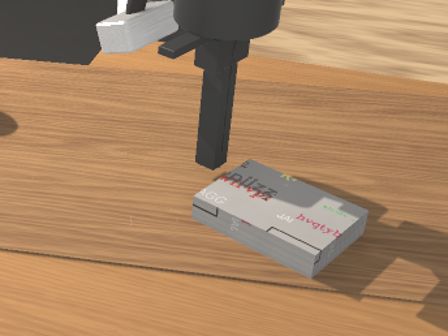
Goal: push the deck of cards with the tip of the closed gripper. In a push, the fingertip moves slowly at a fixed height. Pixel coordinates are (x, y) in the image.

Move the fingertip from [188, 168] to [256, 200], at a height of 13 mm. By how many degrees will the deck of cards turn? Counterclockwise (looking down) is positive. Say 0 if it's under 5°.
0
